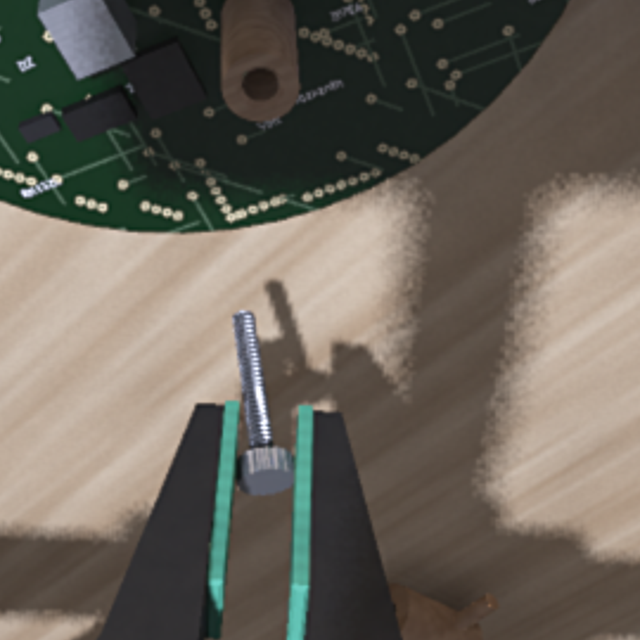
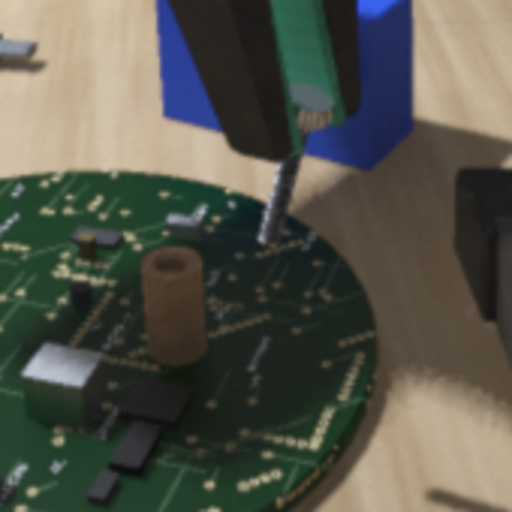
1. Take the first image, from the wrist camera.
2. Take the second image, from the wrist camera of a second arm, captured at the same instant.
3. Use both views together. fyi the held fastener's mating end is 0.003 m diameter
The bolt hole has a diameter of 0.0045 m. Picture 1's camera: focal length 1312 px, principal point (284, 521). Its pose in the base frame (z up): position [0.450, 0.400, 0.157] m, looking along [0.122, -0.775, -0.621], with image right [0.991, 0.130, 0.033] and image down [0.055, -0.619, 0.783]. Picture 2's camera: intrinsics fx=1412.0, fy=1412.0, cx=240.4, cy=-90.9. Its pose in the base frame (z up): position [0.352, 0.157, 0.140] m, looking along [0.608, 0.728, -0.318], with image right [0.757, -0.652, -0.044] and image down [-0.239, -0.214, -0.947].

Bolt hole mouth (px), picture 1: (260, 88)
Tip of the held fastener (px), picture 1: (243, 316)
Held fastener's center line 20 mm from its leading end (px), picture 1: (263, 456)
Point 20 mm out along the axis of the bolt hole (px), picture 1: (264, 193)
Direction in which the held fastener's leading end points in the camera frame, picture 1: [-0.13, -0.91, 0.40]
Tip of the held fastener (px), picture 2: (269, 239)
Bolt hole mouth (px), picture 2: (171, 262)
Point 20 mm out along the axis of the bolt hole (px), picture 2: (163, 147)
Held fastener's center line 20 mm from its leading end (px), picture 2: (301, 119)
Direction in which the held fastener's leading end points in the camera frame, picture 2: [-0.21, 0.89, 0.40]
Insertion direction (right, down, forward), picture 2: [0.04, 0.95, 0.32]
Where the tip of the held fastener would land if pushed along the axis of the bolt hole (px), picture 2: (273, 326)
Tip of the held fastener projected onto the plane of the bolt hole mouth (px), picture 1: (242, 242)

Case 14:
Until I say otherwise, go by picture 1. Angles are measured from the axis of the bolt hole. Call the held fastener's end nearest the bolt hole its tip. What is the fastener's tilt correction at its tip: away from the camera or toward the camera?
The tip needs 14° away from the camera.

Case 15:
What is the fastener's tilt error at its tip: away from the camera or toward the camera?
The tip is off by 14° toward the camera.

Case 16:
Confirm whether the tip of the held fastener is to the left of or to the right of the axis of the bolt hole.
Left

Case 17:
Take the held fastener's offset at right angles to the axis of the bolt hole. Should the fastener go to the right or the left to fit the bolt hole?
It should go to the right.

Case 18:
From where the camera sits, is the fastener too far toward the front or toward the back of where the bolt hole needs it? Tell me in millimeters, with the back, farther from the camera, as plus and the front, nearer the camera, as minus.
+23 mm

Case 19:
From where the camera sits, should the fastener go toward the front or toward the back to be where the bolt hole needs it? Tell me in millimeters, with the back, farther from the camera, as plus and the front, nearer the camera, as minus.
-23 mm

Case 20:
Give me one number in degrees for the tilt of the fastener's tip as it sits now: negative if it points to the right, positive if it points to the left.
+6°

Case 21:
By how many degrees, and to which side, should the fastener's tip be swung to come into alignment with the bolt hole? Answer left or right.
6 degrees, right

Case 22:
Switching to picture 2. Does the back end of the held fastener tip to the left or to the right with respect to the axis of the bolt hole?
Right
